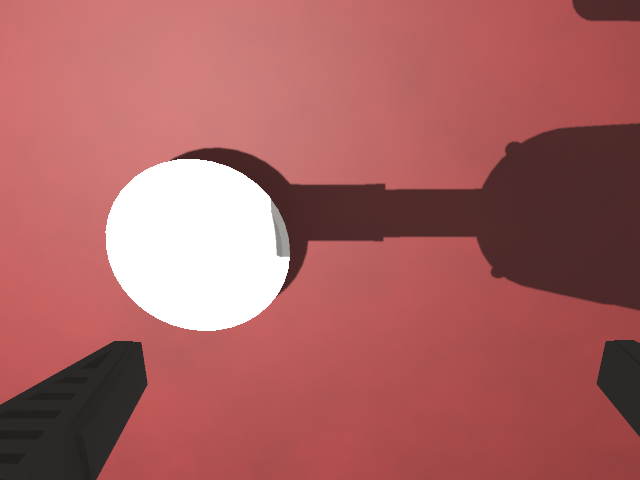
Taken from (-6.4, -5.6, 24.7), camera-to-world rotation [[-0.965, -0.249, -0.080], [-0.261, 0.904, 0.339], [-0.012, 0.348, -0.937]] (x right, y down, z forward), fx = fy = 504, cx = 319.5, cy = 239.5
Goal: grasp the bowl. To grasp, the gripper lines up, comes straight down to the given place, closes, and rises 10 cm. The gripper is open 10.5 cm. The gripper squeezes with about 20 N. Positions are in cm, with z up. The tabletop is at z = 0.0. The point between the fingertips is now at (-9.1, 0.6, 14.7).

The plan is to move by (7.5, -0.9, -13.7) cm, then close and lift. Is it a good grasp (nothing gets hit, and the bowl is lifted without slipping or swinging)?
No
